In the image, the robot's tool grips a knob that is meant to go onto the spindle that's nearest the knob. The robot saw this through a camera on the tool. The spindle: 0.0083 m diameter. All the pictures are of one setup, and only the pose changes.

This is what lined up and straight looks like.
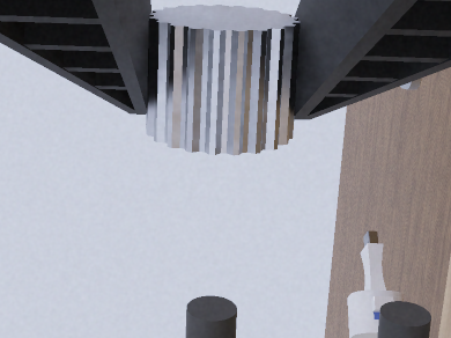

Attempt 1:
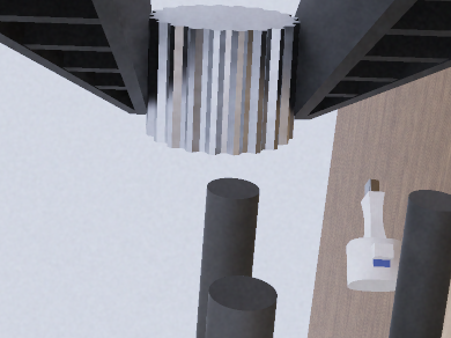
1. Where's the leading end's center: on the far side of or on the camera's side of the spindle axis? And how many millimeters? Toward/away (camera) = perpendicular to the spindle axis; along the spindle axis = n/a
far side, 1.6 mm

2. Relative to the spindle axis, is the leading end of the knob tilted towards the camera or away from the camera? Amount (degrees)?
towards, 2 degrees

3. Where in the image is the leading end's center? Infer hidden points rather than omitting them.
(219, 131)

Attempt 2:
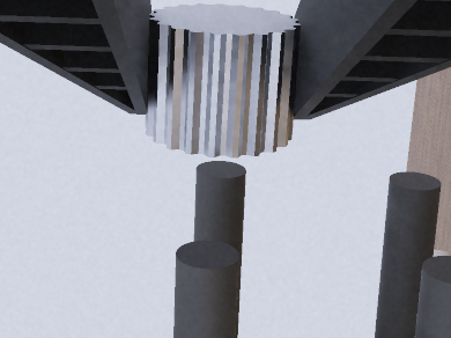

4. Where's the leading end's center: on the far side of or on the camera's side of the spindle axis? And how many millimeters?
camera's side, 7.0 mm

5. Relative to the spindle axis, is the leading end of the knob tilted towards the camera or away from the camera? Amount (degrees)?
away, 1 degree

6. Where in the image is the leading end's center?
(218, 131)

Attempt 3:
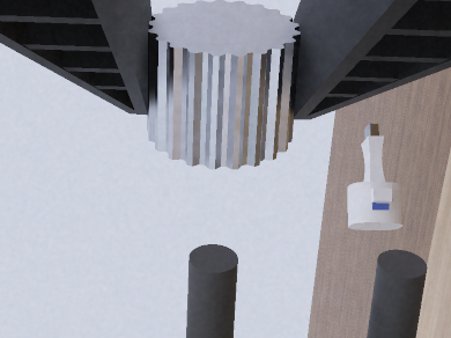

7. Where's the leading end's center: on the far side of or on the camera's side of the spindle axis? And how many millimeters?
0.0 mm

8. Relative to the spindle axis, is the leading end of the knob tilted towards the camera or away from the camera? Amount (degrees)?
away, 2 degrees

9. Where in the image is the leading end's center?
(219, 132)

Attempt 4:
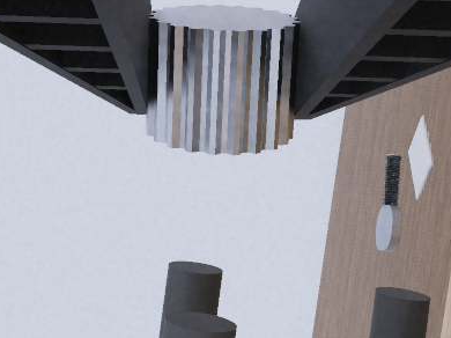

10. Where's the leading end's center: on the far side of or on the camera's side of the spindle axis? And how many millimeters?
far side, 2.7 mm

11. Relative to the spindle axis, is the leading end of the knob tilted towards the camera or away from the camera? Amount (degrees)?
away, 16 degrees

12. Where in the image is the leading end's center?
(219, 131)
